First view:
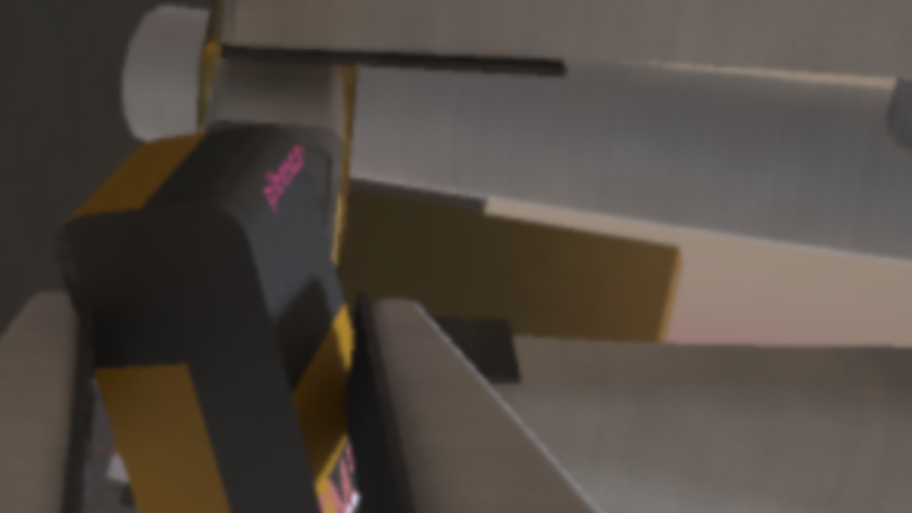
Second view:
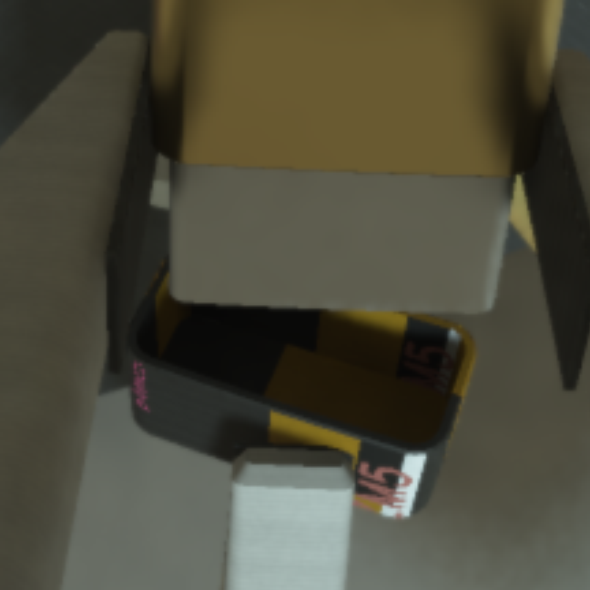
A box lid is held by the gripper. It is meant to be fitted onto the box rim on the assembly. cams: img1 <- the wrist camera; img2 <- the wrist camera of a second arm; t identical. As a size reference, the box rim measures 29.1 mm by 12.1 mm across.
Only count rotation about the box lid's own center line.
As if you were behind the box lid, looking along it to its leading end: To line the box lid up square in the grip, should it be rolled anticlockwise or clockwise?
Clockwise

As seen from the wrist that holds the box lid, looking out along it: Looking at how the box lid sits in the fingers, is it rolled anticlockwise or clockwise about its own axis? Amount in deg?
18.4° anticlockwise

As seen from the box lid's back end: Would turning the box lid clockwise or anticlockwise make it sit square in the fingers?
Clockwise

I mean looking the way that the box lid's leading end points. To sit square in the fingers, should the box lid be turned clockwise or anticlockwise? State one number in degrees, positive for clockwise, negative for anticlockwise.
18.4
